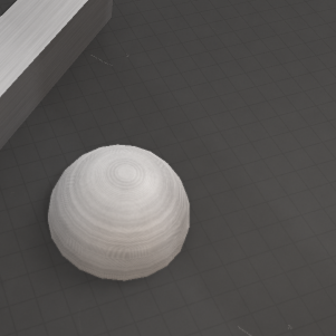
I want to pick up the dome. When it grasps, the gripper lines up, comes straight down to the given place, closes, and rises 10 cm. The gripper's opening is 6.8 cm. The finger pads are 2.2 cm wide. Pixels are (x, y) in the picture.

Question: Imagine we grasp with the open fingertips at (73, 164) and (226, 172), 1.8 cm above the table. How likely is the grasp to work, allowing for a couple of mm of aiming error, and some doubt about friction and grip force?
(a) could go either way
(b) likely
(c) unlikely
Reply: c
